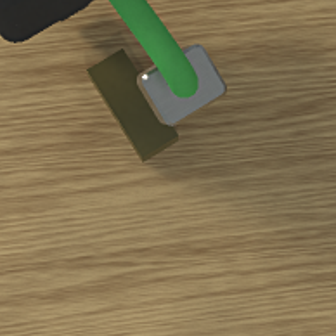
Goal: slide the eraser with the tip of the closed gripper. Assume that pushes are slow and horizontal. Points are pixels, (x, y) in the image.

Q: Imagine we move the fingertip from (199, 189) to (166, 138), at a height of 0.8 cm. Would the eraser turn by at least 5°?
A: No
